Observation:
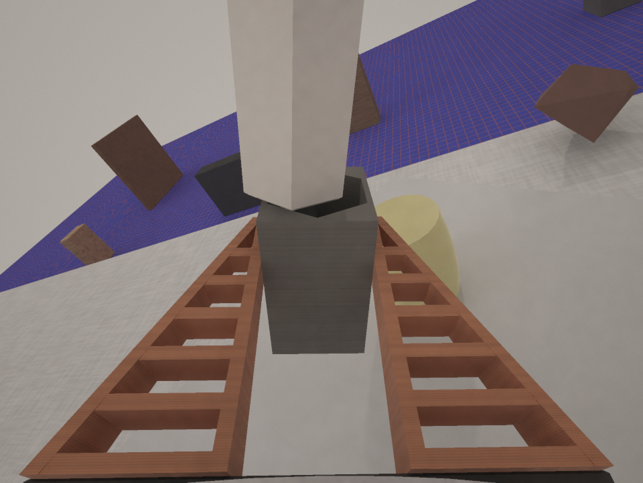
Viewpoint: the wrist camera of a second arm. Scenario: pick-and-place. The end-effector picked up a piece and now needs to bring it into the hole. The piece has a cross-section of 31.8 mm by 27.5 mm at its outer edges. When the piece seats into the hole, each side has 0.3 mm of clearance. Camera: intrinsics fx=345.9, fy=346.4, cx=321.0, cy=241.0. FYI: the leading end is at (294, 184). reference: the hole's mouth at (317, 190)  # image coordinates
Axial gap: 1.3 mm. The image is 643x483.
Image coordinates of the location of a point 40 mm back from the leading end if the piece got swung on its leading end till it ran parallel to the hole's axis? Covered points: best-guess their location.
(287, 28)

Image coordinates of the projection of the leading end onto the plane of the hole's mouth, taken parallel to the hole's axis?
(295, 188)

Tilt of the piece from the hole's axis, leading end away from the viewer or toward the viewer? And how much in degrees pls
Away, 3°

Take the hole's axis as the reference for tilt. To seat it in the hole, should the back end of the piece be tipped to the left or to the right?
left

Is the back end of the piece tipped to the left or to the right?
right

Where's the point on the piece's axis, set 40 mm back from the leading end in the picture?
(297, 29)
